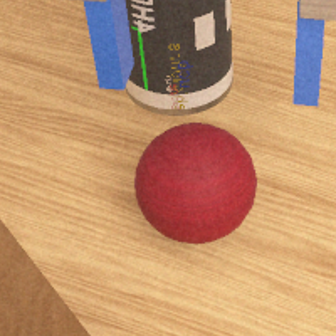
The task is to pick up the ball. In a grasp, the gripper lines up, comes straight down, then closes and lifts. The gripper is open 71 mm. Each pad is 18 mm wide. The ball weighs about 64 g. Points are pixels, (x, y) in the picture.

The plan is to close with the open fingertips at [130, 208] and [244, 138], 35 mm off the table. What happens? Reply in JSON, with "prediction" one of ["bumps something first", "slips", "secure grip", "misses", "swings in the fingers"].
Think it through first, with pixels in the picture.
Way in: clear.
The fingers overlap it by 24 mm from their tips.
Width at the pads: 56 mm
Once gripped, the pads press on it about 10° from head-on.
Weight: about 64 g
Center of mass: [196, 183], 4 mm horizontally from the middle of where it's gripped
The pads can hold that.
Answer: {"prediction": "secure grip"}
